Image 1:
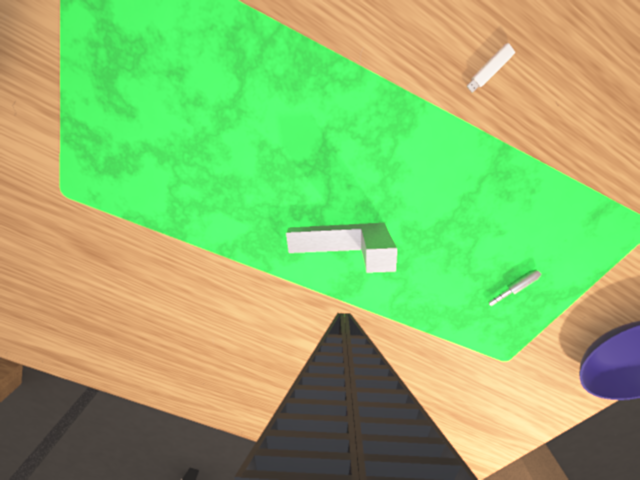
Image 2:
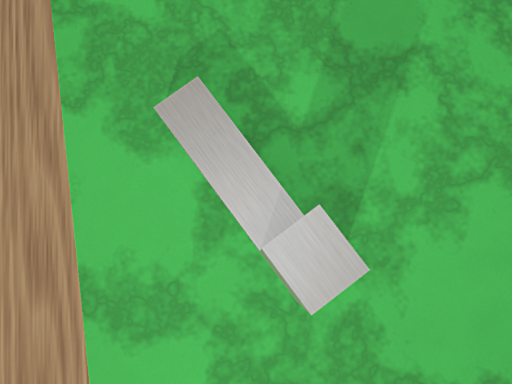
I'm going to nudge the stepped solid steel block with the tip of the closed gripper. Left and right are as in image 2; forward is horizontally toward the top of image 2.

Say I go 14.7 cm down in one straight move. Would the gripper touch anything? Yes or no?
No
